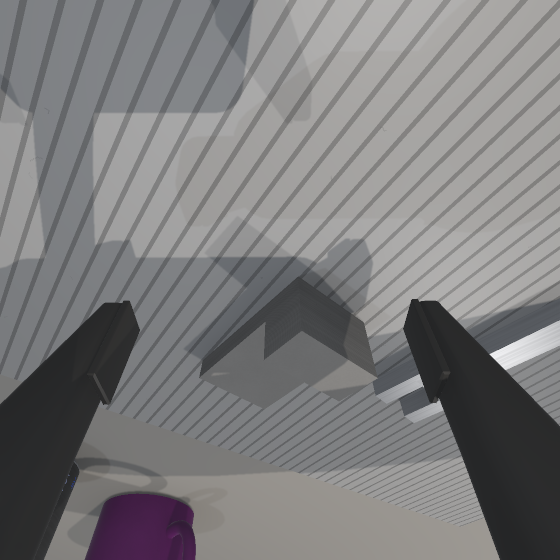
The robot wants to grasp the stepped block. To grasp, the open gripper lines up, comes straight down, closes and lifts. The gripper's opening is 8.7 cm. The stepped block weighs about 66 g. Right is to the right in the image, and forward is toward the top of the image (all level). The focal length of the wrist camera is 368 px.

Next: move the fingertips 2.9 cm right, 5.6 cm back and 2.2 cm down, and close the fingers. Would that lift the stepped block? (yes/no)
yes
